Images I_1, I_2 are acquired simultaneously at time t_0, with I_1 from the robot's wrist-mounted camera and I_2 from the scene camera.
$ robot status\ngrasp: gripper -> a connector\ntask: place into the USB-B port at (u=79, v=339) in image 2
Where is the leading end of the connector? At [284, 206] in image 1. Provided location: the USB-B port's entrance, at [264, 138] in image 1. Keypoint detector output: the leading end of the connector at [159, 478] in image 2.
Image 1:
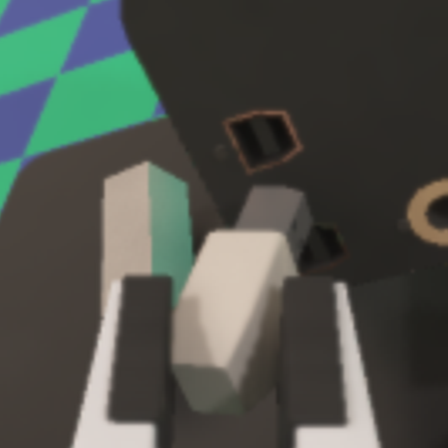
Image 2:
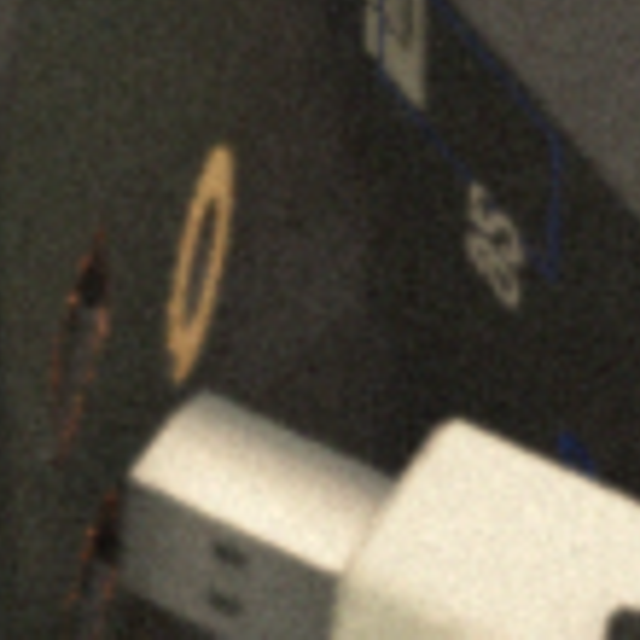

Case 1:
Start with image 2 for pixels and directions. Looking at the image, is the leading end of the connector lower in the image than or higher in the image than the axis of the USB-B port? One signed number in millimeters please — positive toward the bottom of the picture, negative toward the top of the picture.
6

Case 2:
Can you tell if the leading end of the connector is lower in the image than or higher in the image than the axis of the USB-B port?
lower

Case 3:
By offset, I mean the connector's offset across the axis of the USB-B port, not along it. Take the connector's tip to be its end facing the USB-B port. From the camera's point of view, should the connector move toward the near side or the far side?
Toward the near side.

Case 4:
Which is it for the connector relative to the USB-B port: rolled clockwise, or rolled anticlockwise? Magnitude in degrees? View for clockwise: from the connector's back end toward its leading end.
clockwise, 7.2 deg

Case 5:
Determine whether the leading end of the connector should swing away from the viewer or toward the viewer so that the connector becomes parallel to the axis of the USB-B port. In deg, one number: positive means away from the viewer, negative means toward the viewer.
-7.2

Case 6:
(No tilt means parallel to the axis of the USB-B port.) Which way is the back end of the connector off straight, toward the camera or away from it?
Toward the camera, by 7.2°.

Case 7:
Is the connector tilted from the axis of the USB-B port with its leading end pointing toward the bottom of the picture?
no

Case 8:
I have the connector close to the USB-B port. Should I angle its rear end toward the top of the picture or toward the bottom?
Top
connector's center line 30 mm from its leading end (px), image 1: [218, 366]
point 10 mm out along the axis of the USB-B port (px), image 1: [258, 182]
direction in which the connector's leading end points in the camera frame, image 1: [0.36, -0.76, 0.54]
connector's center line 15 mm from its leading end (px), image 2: [438, 611]
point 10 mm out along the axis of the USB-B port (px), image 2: [287, 383]
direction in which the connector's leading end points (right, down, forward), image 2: [-0.87, -0.35, 0.34]
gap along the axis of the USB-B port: 4 mm
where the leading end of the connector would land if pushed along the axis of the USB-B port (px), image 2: [83, 461]
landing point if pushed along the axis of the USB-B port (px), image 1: [286, 190]

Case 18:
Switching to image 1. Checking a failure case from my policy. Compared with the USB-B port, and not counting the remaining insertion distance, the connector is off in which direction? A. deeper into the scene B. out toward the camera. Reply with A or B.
A
